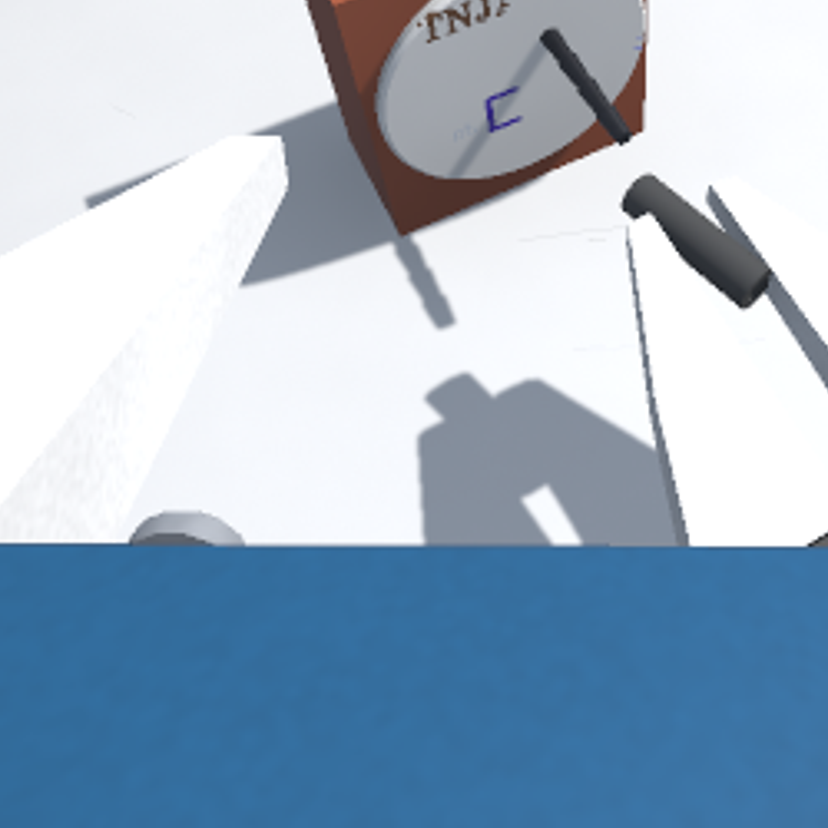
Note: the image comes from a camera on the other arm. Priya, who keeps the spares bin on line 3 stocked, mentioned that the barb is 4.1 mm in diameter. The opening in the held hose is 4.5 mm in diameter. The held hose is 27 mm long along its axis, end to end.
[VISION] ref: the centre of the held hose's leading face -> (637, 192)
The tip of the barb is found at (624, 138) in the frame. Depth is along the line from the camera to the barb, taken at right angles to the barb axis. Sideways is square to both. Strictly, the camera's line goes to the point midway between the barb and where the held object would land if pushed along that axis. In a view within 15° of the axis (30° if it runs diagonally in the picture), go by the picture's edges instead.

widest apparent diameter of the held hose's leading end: 47 px
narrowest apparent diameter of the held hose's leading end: 19 px
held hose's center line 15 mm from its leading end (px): (702, 244)
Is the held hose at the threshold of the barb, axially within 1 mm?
no
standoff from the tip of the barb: 12.0 mm
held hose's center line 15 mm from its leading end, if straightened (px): (683, 257)
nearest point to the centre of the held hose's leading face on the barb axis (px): (659, 185)
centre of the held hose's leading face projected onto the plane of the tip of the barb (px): (603, 144)
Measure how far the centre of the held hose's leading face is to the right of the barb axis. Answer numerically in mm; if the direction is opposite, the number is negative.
-3.7
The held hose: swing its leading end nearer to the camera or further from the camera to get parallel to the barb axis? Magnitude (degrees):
6° further
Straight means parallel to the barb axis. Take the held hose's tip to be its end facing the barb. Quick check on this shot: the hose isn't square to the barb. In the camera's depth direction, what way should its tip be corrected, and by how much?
Away from the camera, 6°
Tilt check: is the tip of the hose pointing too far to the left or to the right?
left
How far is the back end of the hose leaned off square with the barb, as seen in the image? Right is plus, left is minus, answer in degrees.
14°
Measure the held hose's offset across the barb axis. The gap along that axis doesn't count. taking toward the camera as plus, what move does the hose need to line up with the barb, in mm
-2.6 mm
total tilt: 15°
